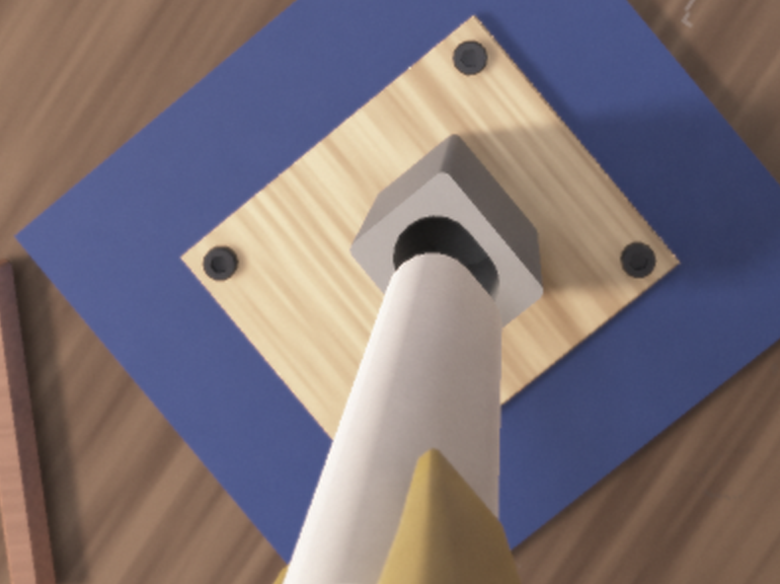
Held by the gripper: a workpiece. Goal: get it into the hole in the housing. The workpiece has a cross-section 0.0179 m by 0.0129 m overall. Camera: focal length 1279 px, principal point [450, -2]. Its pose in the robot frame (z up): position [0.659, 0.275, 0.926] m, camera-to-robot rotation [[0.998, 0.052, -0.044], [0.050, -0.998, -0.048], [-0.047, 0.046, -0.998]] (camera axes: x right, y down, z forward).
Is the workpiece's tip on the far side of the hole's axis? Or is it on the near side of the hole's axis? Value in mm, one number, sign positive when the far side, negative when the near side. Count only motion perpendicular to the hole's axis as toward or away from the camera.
1
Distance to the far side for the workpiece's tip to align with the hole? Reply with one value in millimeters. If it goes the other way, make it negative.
-1
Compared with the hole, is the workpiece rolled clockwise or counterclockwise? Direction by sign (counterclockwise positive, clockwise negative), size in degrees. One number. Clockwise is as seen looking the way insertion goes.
1
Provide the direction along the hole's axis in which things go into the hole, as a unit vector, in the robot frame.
[0.00, 0.00, -1.00]
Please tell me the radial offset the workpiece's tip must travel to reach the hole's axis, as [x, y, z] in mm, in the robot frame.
[-0.7, 1.5, 0.0]
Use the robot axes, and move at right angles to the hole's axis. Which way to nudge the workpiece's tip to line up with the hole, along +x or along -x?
-x
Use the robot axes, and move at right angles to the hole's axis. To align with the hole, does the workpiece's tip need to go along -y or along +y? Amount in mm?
+y, 2 mm
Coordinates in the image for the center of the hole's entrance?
[446, 270]
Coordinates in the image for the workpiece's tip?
[444, 311]
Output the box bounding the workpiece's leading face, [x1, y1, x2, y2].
[387, 253, 501, 370]
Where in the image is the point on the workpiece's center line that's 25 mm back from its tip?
[433, 371]
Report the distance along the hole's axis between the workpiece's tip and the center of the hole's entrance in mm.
Can't tell exactly from nearly end-on: roughly 0 to 20 mm. A side view would settle it.
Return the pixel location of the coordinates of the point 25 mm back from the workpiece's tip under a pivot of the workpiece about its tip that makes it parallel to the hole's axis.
[433, 371]
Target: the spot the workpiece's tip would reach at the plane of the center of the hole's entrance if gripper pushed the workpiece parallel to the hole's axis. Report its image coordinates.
[449, 280]
